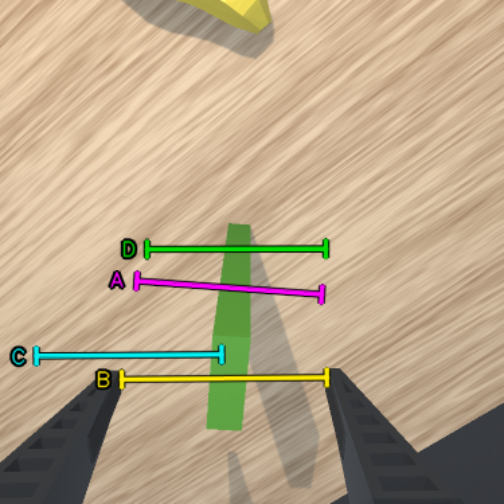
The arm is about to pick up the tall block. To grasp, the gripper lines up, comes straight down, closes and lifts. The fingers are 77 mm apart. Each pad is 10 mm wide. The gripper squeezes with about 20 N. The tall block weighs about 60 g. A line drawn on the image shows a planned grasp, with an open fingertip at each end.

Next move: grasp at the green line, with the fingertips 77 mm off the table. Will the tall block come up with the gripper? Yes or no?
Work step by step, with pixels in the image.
Open fingertips: (147, 249) and (325, 248)
Way in: clear.
Between the pads: nothing. They close 10 mm to the side of it.
Answer: No
